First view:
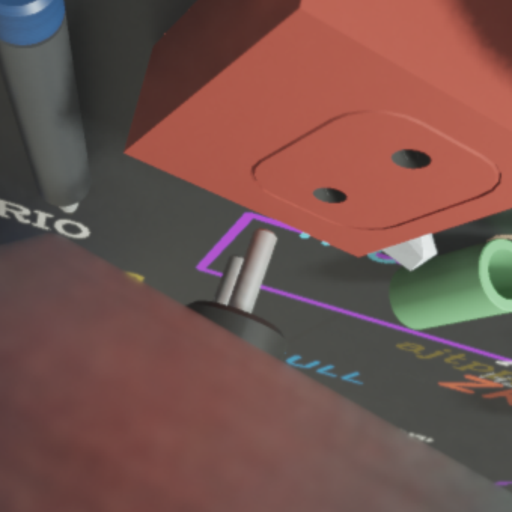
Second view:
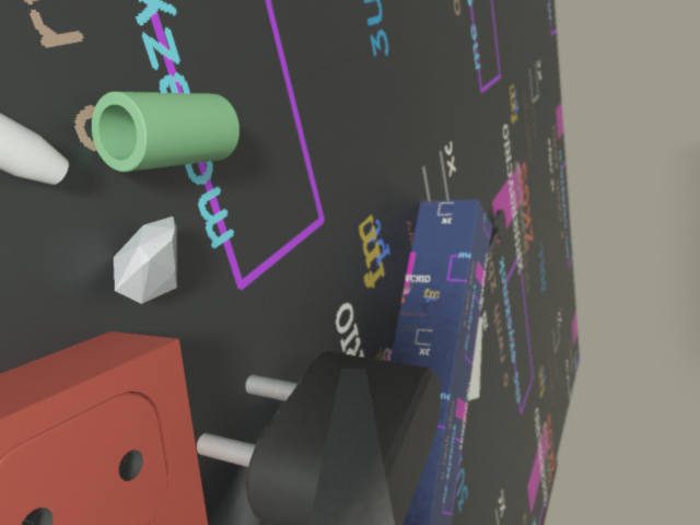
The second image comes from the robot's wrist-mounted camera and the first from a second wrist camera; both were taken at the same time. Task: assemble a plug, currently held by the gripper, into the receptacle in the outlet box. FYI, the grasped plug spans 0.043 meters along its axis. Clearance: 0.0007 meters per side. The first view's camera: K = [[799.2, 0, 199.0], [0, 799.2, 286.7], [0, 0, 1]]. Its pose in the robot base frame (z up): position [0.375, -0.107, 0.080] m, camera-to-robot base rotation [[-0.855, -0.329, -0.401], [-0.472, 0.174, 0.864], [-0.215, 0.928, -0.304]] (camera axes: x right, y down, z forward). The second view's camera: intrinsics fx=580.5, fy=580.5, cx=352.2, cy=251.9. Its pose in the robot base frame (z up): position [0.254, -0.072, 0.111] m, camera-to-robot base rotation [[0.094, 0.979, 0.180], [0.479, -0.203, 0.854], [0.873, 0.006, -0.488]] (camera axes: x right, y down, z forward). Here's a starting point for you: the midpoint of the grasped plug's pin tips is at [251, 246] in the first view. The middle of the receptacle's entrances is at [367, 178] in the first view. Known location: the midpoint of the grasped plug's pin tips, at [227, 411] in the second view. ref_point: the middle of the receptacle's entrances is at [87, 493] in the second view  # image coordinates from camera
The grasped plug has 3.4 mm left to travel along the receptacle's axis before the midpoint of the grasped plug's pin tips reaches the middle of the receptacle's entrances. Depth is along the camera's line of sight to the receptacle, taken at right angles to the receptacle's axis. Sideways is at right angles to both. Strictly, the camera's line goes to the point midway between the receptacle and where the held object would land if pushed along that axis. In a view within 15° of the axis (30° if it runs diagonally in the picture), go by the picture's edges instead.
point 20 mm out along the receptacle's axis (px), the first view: [347, 300]
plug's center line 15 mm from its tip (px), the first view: [226, 319]
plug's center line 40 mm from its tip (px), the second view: [398, 450]
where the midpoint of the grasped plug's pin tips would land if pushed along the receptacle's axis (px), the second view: [215, 409]
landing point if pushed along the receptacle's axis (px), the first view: [255, 230]
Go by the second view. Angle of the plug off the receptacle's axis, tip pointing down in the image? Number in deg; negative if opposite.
-1.2
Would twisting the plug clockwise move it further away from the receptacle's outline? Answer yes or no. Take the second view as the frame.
No
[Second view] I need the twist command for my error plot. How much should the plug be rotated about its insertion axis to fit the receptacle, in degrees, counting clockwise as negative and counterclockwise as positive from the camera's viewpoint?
-16.3°
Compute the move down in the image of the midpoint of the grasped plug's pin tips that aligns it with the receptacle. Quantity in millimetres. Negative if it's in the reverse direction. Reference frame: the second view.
+20.3
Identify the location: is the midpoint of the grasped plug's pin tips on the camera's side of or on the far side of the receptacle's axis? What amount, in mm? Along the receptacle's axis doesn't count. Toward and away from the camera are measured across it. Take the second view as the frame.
far side, 26.1 mm
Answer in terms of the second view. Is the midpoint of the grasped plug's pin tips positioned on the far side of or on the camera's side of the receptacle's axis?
far side
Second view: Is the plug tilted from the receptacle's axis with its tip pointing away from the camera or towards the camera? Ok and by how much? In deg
towards, 7.3°
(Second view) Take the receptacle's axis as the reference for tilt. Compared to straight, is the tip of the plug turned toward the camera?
Yes
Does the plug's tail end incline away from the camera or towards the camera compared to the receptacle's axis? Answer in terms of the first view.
away
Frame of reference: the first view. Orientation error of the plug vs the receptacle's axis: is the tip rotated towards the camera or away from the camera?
towards
